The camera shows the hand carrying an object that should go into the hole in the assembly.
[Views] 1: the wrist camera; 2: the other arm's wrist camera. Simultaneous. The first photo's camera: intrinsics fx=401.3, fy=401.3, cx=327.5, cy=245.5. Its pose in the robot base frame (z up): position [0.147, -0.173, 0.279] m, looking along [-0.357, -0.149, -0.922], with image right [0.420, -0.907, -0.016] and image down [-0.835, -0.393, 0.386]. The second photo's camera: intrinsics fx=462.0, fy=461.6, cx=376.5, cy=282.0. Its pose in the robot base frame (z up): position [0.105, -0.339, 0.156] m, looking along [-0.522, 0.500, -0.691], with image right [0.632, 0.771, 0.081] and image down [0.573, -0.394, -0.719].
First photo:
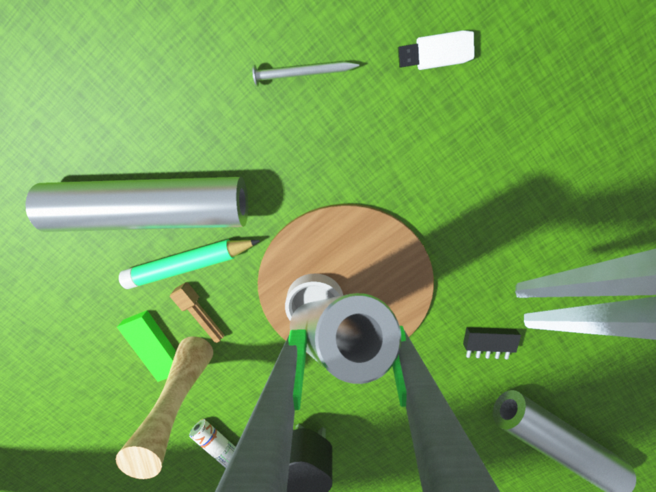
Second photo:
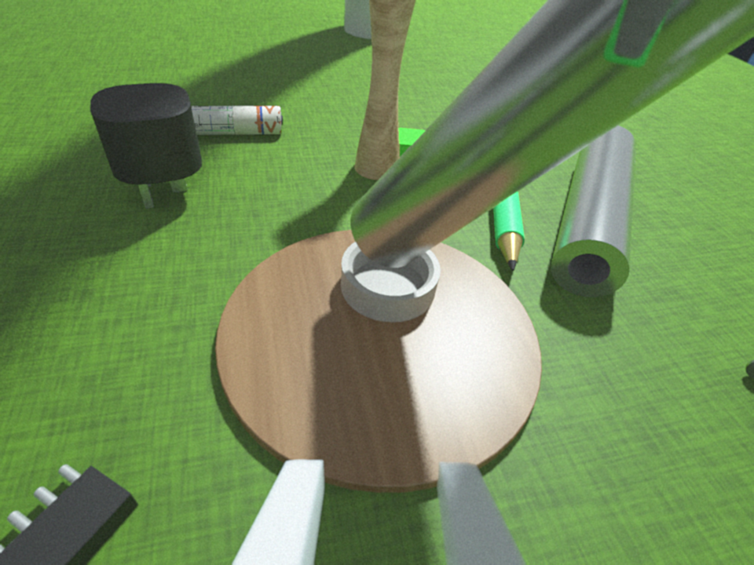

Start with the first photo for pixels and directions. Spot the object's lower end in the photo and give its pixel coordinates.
(313, 325)
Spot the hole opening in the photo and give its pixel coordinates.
(314, 307)
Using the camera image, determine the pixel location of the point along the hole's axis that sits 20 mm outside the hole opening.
(313, 322)
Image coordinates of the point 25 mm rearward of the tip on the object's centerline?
(318, 327)
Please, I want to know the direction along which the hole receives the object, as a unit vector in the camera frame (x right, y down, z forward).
[0.02, -0.39, 0.92]
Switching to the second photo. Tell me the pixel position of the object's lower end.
(386, 230)
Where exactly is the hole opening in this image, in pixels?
(391, 264)
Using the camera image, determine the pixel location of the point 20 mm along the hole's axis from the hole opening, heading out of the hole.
(396, 228)
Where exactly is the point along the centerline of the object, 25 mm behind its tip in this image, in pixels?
(418, 203)
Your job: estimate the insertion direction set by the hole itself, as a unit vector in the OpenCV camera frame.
[-0.08, 0.72, 0.69]
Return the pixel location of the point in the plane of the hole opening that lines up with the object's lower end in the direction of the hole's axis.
(383, 261)
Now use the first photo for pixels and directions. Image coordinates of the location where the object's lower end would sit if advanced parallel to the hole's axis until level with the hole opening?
(314, 312)
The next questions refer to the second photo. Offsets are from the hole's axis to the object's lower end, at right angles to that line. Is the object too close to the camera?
No.
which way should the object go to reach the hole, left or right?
right
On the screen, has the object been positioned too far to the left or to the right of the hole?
It has been positioned too far to the left.
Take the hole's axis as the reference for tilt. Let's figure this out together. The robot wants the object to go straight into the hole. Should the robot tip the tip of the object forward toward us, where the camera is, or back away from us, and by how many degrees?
Forward toward us, 22 degrees.
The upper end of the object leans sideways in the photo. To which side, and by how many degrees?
Right, 26°
